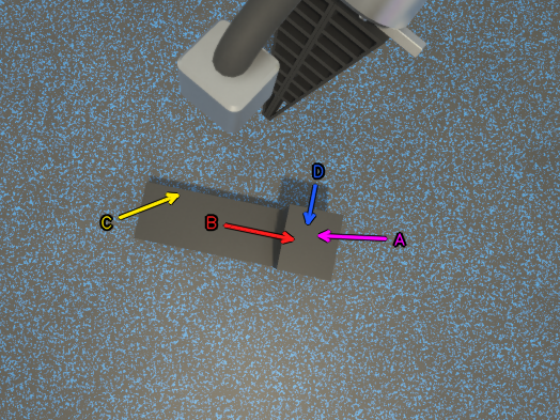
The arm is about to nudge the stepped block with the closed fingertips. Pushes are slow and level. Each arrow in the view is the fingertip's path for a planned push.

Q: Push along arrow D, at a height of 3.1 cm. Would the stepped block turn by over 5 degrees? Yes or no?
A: Yes
